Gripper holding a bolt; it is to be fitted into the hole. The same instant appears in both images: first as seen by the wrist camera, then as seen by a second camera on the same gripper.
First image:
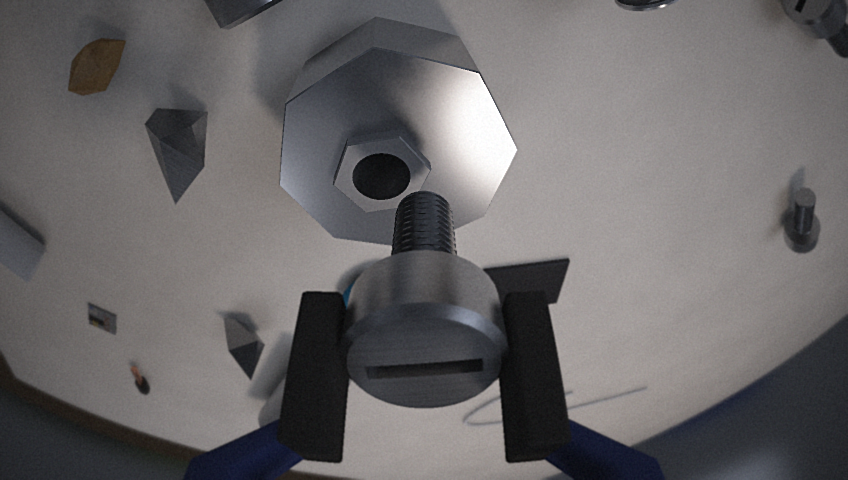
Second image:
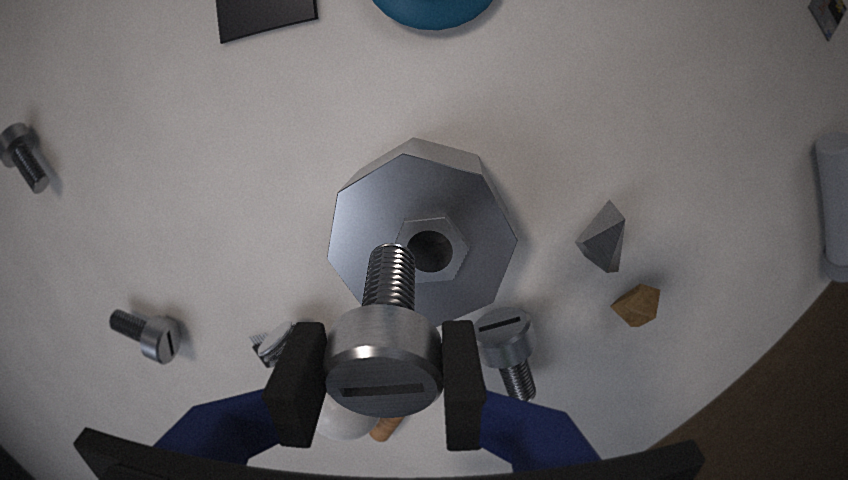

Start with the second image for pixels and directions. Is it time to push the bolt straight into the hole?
Not yet. Swing the bolt's rear end 7 deg left and 9 deg towards the camera, pivoting on its tip. Shift the bolt 12 mm right. Then guide it straight in.
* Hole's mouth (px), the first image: (381, 177)
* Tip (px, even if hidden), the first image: (423, 214)
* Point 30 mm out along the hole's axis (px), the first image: (382, 252)
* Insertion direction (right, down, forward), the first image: [-0.08, -0.71, 0.70]
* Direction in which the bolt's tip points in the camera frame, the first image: [0.00, -0.58, 0.82]
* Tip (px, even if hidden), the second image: (392, 260)
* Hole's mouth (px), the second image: (429, 252)
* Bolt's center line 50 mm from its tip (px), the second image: (381, 385)
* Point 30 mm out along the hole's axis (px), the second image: (422, 295)
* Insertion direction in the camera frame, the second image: [0.08, -0.41, 0.91]
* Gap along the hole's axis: 14 mm
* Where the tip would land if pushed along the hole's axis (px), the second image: (398, 243)
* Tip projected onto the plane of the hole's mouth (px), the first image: (420, 184)
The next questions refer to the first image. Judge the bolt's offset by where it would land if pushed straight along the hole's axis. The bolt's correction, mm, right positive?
-11 mm
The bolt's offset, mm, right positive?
11 mm
